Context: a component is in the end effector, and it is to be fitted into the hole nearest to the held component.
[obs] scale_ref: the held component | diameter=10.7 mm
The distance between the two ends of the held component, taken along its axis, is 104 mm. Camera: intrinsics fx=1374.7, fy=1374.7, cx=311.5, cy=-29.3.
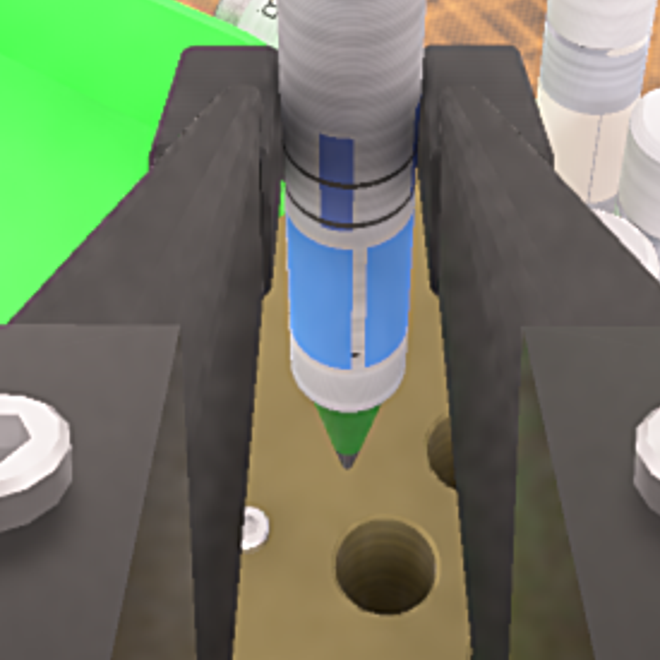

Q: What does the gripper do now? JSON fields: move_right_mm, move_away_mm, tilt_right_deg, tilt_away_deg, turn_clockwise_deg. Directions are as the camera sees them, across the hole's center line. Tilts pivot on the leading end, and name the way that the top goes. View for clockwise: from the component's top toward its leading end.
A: {"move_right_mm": 4.2, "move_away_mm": 0.0, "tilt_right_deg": -1, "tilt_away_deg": 3, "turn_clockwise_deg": 0}

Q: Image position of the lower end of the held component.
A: [347, 464]

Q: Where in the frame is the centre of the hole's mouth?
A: [385, 563]

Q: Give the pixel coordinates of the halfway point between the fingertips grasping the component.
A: [350, 110]

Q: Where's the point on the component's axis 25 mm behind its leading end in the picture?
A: [348, 322]

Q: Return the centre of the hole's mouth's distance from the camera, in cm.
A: 16.6 cm

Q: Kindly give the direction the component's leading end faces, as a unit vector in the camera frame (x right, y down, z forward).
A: [0.01, 0.75, 0.66]

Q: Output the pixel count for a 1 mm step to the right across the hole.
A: 9.1

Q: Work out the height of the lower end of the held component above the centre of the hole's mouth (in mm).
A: 19.0
